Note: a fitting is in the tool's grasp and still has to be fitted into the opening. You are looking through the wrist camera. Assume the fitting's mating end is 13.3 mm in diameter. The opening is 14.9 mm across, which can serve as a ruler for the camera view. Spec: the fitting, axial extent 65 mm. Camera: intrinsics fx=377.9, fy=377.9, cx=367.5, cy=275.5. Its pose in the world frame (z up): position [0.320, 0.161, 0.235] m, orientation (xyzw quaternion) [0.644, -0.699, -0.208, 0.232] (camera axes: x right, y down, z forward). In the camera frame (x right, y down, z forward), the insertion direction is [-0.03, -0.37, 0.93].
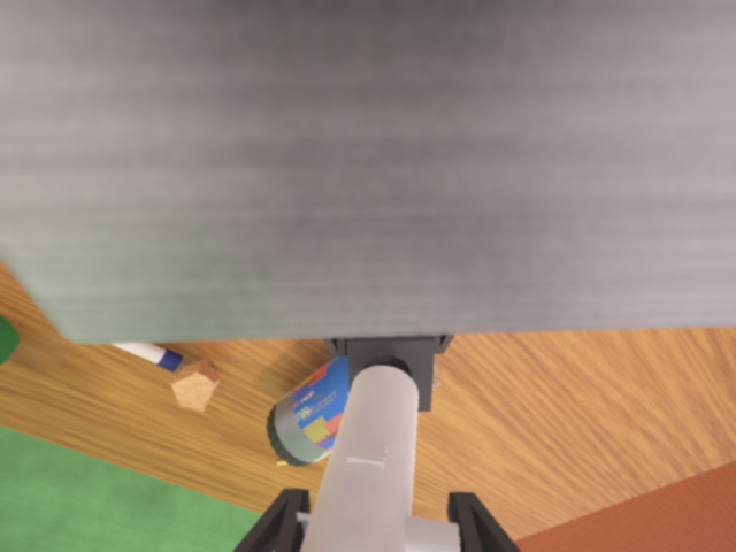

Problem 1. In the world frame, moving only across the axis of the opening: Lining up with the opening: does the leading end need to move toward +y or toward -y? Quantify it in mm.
0.3 mm +y

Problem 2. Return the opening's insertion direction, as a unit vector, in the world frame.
[-0.25, -0.01, -0.97]

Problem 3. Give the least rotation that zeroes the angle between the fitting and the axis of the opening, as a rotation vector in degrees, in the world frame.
[11, 0, -3]

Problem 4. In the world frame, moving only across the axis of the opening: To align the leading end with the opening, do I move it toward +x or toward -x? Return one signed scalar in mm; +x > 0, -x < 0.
-2.5

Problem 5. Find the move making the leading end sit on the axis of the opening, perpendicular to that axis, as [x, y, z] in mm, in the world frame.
[-2.5, 0.3, 0.6]

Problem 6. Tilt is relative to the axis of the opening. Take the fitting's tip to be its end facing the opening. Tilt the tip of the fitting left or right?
Left

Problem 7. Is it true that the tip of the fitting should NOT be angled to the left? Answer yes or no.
no

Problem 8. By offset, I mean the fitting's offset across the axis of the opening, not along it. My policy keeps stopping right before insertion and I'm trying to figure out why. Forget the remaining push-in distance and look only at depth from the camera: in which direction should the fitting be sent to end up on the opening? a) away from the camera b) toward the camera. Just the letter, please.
a

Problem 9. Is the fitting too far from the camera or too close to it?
Too close to the camera, by 2.6 mm.
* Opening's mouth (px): (386, 377)
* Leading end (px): (387, 377)
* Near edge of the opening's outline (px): (383, 357)
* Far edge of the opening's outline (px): (388, 396)
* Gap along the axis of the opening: 3.4 mm
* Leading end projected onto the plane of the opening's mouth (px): (386, 370)
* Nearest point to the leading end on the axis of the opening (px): (387, 384)
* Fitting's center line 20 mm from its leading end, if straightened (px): (393, 428)
